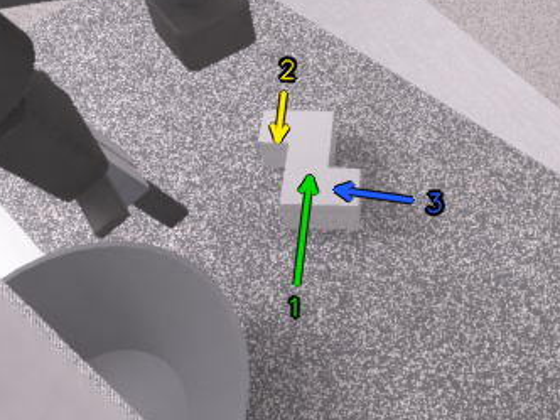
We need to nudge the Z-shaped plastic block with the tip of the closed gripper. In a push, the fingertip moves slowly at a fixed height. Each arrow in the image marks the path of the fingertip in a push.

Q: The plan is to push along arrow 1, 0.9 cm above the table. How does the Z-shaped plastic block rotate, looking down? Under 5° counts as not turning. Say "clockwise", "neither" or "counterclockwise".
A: neither
